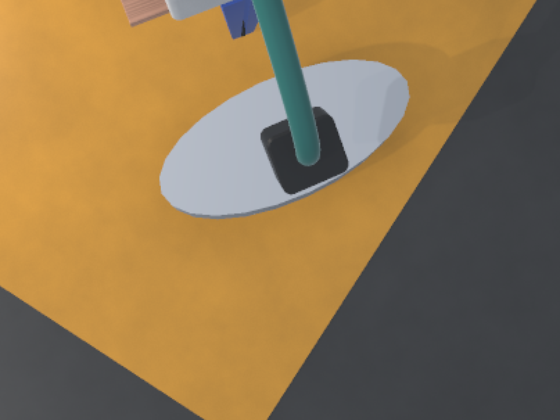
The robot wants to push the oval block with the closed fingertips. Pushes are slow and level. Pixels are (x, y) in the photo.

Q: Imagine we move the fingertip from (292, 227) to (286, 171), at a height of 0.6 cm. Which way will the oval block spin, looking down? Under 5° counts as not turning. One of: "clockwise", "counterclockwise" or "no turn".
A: no turn
